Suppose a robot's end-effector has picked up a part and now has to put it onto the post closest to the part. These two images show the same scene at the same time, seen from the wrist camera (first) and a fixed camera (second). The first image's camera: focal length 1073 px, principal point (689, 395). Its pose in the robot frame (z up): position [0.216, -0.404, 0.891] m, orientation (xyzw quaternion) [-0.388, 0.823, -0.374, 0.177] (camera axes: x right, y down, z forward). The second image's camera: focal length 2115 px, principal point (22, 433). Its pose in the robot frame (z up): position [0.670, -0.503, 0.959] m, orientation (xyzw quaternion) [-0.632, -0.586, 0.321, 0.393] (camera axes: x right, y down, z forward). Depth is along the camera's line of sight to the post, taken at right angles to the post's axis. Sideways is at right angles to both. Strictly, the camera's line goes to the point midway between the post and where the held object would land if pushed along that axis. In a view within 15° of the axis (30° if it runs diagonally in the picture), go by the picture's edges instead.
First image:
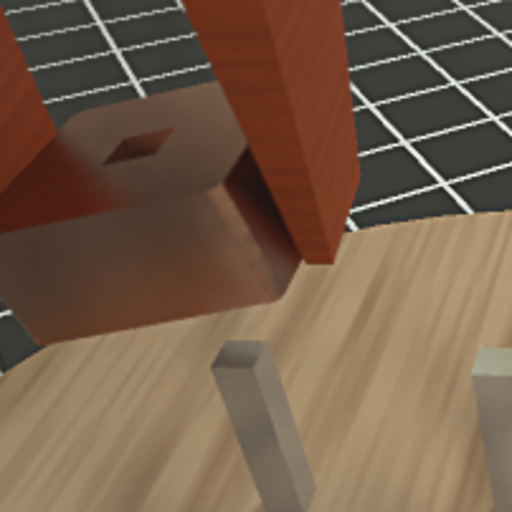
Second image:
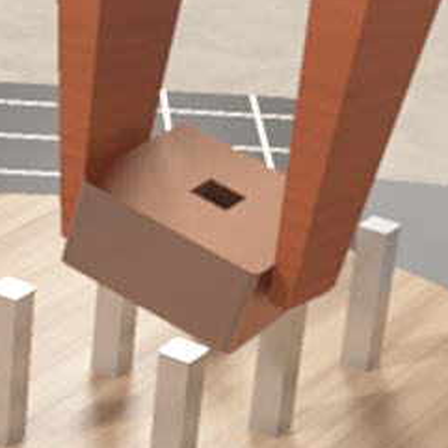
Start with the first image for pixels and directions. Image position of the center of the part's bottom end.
(203, 250)

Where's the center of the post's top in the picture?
(239, 354)

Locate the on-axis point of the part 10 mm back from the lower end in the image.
(163, 186)

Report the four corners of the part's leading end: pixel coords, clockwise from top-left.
(138, 208), (350, 164), (283, 302), (32, 349)

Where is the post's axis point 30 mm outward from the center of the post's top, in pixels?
(172, 166)

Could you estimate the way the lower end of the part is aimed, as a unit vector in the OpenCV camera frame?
[0.21, 0.74, 0.64]

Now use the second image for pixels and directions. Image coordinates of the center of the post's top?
(183, 349)

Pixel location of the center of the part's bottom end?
(191, 274)

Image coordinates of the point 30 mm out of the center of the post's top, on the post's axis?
(200, 189)

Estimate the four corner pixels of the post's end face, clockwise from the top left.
(158, 350), (177, 338), (207, 349), (189, 361)

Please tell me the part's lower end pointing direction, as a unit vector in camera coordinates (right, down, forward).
[-0.23, 0.79, 0.57]

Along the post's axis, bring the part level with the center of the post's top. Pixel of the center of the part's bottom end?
(182, 357)

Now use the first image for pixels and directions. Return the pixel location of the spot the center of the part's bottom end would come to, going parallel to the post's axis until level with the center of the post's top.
(235, 342)

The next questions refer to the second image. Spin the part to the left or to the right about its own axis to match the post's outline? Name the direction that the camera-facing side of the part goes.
Left

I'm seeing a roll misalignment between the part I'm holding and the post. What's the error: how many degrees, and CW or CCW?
2.6° CCW

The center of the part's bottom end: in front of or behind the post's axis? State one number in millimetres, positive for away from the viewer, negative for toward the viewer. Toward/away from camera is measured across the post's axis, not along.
-3.1

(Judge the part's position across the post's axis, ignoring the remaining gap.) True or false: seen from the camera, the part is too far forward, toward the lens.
True

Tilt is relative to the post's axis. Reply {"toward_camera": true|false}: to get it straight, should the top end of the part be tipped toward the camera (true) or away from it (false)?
{"toward_camera": false}

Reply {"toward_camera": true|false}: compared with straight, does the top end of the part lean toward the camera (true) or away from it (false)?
{"toward_camera": true}

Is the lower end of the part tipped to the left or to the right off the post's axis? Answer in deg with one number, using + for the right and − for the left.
-11.0

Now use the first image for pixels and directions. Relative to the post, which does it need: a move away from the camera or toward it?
toward

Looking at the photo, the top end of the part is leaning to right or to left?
left

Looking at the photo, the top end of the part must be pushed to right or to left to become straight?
right
